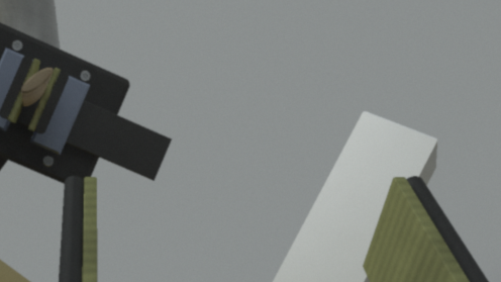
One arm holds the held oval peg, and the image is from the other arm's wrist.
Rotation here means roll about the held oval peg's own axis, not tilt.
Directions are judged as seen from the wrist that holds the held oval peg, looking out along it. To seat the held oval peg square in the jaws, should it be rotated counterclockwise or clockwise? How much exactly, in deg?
clockwise, 29°

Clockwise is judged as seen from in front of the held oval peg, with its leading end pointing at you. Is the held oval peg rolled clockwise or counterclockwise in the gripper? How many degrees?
clockwise, 29°

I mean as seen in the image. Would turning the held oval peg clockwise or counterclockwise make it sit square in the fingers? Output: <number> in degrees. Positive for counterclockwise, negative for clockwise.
29
